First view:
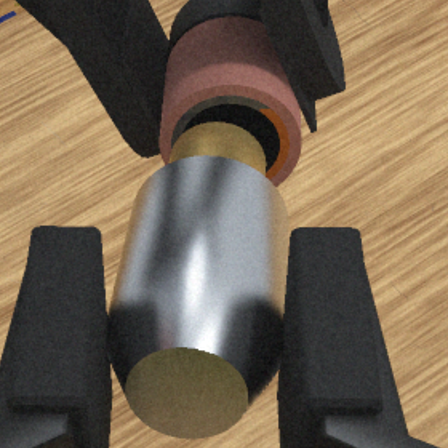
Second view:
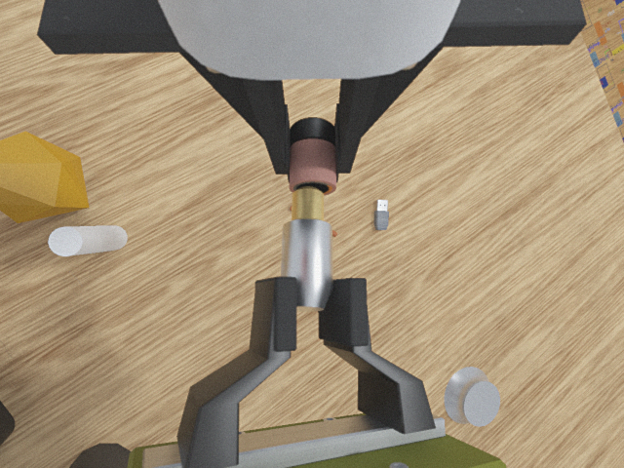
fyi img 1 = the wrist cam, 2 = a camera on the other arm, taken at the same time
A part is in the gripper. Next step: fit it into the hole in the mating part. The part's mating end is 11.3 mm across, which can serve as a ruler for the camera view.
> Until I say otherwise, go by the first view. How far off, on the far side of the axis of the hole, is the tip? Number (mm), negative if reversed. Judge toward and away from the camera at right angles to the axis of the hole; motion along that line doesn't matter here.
1.2
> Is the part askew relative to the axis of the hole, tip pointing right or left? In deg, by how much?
right, 3°
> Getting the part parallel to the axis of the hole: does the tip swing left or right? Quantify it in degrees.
left, 3°
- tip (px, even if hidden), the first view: (218, 156)
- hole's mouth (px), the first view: (230, 145)
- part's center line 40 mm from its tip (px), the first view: (188, 383)
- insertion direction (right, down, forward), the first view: [0.04, -0.67, 0.74]
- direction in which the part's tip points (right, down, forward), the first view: [0.10, -0.60, 0.79]
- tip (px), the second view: (308, 191)
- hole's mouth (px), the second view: (312, 188)
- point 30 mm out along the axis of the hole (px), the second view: (312, 273)
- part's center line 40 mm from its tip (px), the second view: (306, 304)
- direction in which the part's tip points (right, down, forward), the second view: [0.01, -0.94, 0.33]
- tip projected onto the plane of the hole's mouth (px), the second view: (308, 189)
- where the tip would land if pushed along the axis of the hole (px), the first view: (218, 152)
